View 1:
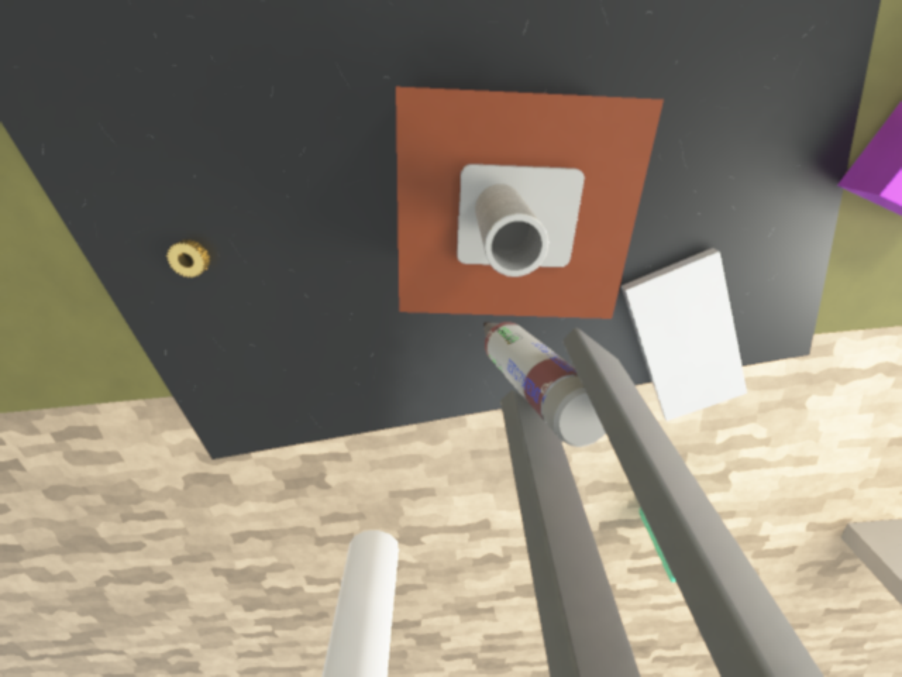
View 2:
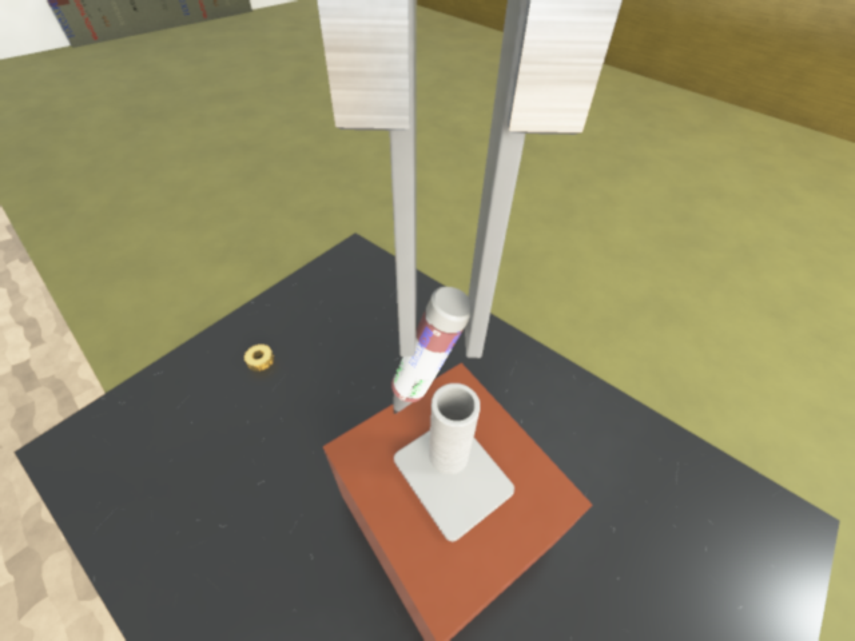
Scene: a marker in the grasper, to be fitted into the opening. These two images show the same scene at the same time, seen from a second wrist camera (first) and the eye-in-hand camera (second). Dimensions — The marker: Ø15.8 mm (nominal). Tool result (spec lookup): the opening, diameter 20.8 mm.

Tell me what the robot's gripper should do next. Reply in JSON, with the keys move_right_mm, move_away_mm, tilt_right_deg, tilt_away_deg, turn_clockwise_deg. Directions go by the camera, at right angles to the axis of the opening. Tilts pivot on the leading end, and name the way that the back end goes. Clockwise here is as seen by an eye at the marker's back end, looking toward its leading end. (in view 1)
{"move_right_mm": 21.2, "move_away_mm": -26.0, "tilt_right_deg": -14, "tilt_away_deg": 8, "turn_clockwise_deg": 0}
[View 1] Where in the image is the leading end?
(485, 324)
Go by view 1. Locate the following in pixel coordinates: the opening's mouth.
(516, 246)
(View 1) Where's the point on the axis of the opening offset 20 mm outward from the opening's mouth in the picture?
(524, 262)
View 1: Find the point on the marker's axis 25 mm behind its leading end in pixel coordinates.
(503, 341)
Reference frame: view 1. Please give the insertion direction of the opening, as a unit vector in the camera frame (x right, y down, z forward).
[-0.01, -0.48, 0.88]
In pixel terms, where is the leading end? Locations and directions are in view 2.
(394, 412)
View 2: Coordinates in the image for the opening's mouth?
(455, 403)
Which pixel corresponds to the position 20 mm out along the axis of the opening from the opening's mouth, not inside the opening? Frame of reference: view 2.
(458, 383)
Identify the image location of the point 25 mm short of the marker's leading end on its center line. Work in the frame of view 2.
(407, 389)
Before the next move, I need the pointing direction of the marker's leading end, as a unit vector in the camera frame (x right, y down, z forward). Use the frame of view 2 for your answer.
[-0.29, 0.60, 0.74]
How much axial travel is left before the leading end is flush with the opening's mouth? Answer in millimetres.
7.3 mm
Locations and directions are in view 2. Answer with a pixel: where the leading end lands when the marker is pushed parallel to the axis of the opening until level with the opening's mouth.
(395, 419)
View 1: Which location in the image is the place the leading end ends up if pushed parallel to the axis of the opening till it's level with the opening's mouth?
(484, 316)
